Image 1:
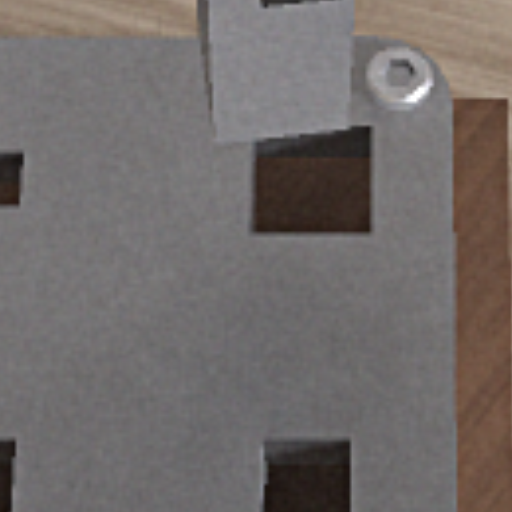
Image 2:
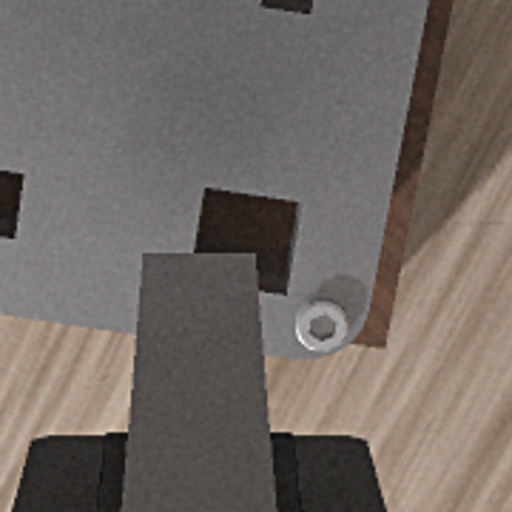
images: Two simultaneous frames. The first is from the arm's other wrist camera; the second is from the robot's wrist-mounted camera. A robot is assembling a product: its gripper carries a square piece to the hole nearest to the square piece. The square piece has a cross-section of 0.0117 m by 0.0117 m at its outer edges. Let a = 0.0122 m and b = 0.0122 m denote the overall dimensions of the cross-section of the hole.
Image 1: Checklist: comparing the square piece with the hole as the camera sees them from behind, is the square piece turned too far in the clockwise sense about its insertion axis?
No

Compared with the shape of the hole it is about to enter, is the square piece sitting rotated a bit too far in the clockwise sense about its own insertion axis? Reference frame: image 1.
No

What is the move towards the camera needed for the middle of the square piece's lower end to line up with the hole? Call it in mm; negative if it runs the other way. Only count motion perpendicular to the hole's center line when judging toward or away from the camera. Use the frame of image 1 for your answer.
-5

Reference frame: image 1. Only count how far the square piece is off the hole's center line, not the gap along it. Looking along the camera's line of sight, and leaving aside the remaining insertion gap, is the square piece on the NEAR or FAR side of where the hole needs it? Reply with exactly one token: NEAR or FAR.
NEAR

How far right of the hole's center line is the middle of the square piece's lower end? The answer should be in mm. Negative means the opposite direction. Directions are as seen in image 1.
-3

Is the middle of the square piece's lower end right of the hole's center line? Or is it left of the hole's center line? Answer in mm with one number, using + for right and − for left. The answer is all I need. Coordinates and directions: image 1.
-3
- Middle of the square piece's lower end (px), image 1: [272, 79]
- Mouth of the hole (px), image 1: [310, 178]
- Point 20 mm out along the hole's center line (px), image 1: [304, 81]
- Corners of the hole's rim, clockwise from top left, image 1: [251, 125], [371, 125], [371, 233], [248, 233]
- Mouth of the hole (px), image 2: [245, 241]
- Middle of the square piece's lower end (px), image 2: [199, 305]
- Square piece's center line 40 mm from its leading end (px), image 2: [199, 499]
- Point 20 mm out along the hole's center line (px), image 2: [247, 300]
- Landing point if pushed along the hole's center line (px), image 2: [203, 216]
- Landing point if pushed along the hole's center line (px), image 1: [285, 229]
